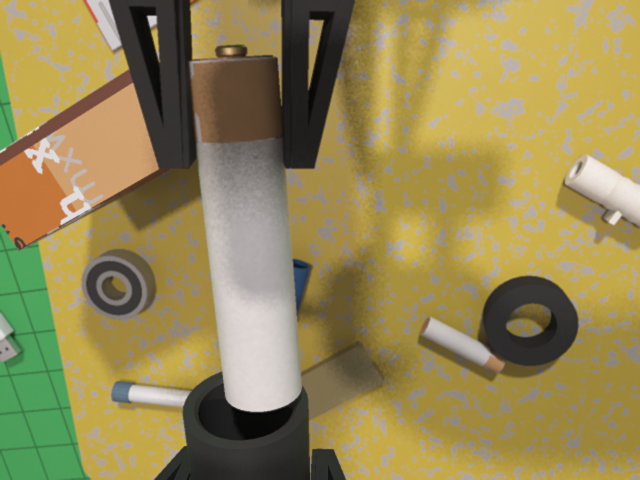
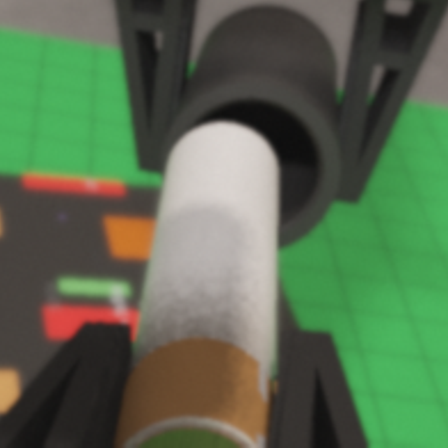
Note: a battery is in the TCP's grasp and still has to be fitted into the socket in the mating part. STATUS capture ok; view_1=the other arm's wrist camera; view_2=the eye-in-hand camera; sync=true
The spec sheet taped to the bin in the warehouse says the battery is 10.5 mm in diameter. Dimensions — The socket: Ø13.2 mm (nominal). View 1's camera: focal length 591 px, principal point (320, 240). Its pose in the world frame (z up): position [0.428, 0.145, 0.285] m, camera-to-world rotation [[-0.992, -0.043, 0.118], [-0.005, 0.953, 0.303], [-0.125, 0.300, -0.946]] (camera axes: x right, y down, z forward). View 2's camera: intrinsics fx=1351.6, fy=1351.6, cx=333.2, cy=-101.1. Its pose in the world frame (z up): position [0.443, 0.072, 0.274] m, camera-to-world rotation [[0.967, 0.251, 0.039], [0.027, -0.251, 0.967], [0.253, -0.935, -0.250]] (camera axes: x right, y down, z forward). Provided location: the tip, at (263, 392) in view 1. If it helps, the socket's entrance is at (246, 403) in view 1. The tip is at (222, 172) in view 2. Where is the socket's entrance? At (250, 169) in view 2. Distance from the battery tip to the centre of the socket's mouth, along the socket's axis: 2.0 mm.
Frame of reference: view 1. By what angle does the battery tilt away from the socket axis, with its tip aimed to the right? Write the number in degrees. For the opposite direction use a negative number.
2
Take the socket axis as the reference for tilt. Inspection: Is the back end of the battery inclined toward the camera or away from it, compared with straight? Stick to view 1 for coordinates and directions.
The back end is inclined 7° away from the camera.
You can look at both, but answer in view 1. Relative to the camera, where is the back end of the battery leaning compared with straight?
Away from the camera
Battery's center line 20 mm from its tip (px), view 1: (250, 254)
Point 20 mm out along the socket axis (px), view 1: (236, 275)
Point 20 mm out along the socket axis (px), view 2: (236, 253)
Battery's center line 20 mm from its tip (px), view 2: (210, 287)
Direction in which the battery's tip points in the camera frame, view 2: [-0.03, -0.26, 0.96]
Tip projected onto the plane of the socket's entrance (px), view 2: (224, 165)
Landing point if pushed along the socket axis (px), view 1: (264, 403)
